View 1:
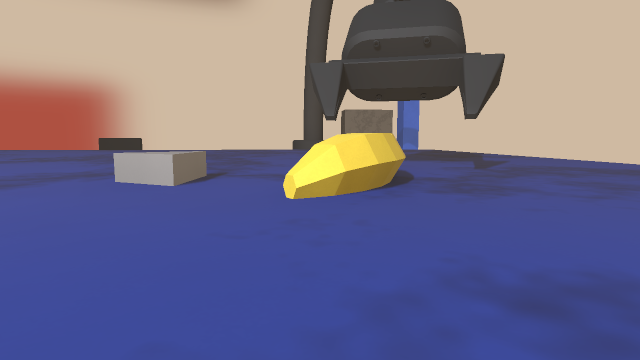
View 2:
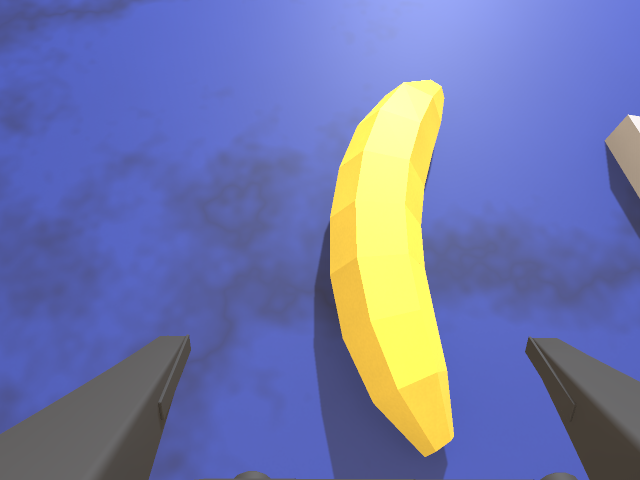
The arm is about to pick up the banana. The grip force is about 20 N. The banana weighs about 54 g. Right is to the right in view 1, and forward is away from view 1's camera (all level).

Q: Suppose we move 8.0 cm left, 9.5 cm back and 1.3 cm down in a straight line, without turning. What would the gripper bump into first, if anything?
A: Nothing
